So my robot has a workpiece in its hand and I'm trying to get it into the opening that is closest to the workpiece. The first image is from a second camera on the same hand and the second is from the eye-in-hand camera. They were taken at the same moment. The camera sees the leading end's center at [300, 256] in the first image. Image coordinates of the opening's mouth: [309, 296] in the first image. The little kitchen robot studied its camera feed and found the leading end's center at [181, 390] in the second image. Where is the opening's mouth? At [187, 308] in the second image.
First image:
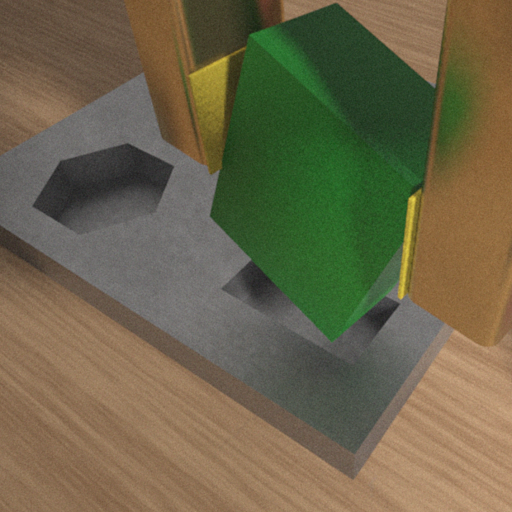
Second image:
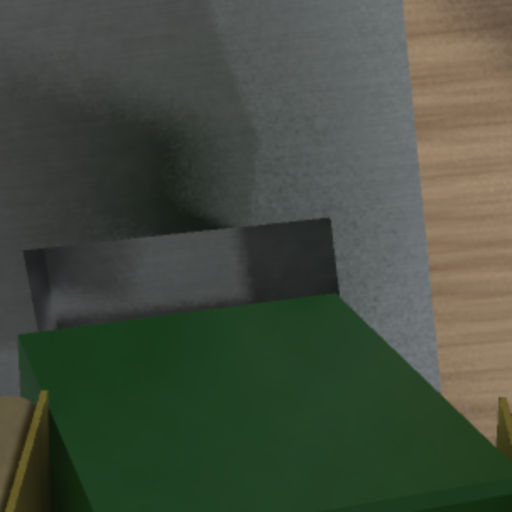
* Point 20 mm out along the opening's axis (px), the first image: [305, 226]
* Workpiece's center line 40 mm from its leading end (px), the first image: [377, 93]
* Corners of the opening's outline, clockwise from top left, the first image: [220, 289], [273, 238], [400, 303], [352, 365]
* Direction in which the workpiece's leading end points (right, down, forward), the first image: [-0.31, 0.52, 0.79]
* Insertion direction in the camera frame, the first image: [0.00, 0.67, 0.74]
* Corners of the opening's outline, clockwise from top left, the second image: [22, 250], [330, 217], [348, 365], [50, 396]
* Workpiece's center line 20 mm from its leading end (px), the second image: [242, 485]
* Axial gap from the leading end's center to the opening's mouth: 13.6 mm
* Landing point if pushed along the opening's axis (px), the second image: [189, 324]
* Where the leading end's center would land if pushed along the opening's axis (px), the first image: [303, 302]
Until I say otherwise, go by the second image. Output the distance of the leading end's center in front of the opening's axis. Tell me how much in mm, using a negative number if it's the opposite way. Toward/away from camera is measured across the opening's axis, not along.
-1.8
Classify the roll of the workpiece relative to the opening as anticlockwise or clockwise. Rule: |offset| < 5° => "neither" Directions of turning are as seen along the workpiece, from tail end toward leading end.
Clockwise
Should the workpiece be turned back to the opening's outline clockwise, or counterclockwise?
counterclockwise
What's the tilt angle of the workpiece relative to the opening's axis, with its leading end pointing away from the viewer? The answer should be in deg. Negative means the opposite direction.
8
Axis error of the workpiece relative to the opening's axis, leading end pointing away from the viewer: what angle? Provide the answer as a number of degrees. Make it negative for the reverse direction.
8
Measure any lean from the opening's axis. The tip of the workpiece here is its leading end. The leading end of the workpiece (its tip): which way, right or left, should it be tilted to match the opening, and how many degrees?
Right, 18°
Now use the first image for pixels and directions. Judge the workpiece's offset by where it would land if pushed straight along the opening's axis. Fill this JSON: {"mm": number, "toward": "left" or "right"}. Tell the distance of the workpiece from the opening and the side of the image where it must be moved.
{"mm": 1.2, "toward": "right"}
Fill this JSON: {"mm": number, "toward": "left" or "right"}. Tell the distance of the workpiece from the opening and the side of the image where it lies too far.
{"mm": 1.2, "toward": "left"}
